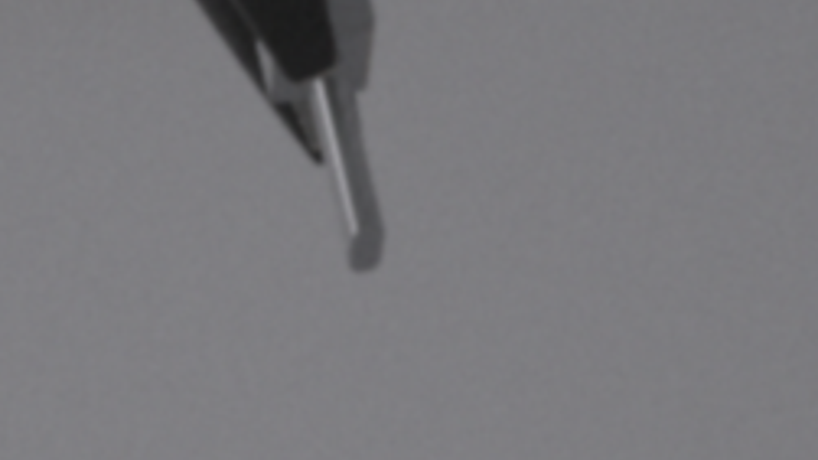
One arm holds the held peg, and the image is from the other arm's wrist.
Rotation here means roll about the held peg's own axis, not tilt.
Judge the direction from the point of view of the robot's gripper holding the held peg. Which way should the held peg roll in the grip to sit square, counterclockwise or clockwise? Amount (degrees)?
Clockwise, 15 deg
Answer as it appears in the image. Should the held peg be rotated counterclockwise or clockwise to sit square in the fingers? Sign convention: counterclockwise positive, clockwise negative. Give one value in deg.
15
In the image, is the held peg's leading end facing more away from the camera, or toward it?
Toward
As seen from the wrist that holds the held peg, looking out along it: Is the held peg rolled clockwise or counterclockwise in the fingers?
Counterclockwise
